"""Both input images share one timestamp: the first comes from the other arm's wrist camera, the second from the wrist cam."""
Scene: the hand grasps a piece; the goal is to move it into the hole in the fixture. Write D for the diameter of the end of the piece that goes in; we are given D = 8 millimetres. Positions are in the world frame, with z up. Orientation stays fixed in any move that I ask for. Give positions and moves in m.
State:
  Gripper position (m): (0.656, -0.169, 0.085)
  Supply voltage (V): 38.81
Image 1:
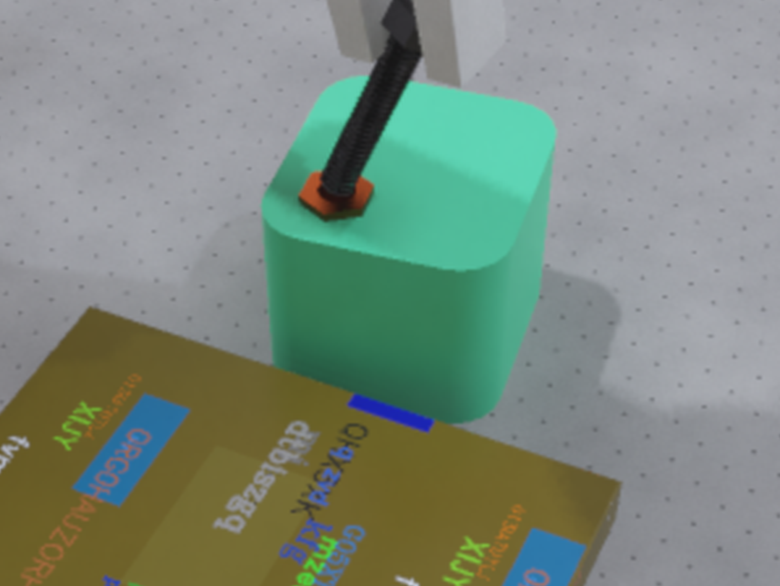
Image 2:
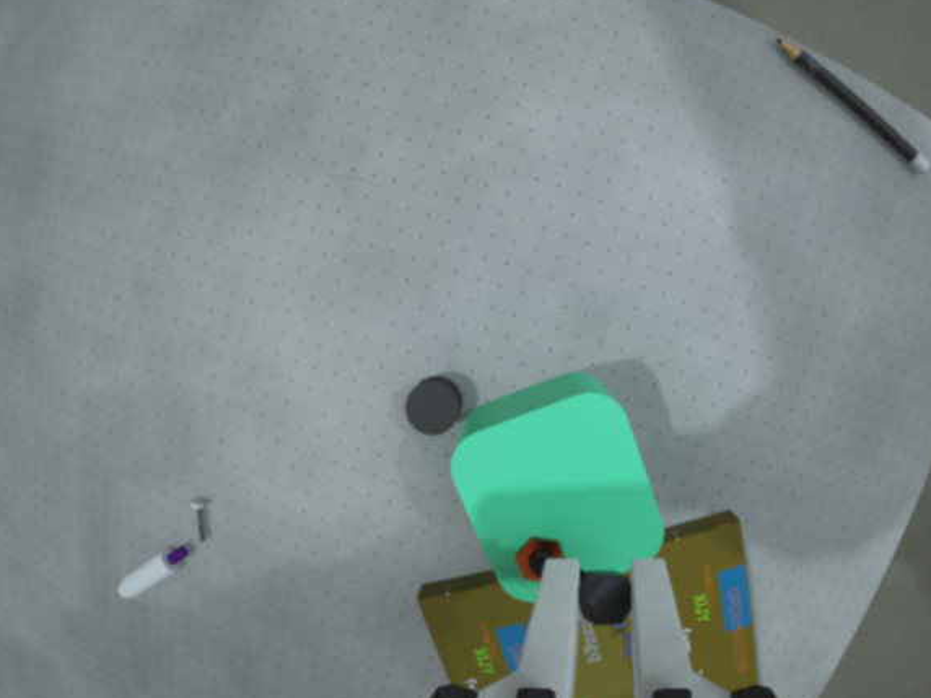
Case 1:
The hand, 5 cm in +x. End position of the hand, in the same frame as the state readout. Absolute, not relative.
(0.706, -0.169, 0.085)
